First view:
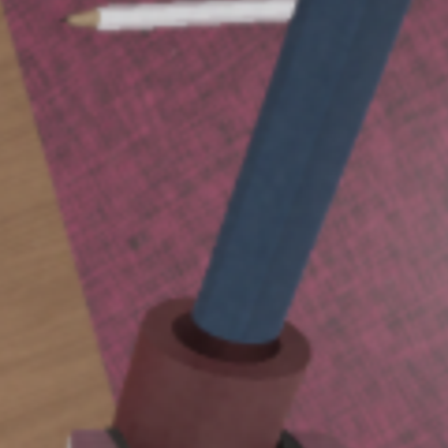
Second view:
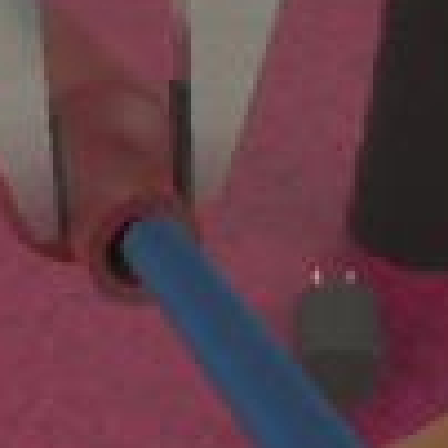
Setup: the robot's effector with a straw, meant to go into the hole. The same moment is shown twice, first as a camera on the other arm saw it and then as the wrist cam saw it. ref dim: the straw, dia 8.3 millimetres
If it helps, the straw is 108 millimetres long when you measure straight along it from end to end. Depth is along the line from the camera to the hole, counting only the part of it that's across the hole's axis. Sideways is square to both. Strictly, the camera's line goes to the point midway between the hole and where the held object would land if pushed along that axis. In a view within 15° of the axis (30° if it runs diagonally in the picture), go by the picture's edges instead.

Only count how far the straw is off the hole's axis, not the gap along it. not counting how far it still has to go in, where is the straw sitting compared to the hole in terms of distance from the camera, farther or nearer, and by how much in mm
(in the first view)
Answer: nearer, 2 mm
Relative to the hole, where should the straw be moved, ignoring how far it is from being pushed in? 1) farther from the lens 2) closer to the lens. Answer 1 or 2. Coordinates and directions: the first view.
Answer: 1
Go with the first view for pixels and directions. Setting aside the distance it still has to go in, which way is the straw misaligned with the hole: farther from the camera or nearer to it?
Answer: Nearer
